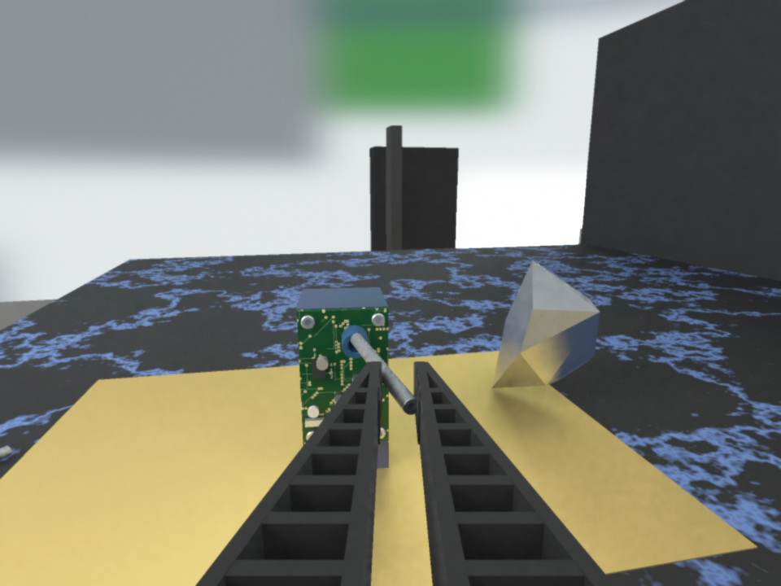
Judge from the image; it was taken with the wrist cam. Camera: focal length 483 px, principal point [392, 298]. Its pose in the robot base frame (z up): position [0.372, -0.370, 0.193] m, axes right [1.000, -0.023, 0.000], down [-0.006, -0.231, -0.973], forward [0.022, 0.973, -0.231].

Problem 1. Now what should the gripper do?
Tilt the gripped tube's back end 11° to the left, pivoting on its tip. Shift the gripped tube 0.1 cm to the left and 0.4 cm further from the camera. Then guide it straight in.
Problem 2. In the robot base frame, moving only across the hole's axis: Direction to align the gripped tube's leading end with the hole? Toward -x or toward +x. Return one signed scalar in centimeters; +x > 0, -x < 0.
0.0
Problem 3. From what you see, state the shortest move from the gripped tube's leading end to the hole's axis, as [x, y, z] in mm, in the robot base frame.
[-0.4, 0.0, -4.3]
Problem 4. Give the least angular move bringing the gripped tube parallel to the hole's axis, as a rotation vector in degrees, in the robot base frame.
[1, 0, -11]
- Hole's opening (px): [355, 346]
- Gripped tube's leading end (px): [356, 339]
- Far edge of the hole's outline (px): [356, 352]
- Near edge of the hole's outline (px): [354, 339]
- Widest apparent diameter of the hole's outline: 15 px
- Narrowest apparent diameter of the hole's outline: 14 px
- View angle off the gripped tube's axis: 22°
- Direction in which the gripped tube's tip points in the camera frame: [-0.30, -0.21, 0.93]
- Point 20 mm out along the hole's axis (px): [357, 360]
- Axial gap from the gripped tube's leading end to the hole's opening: 0.2 cm
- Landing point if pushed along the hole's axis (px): [356, 337]
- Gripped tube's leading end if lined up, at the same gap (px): [355, 347]
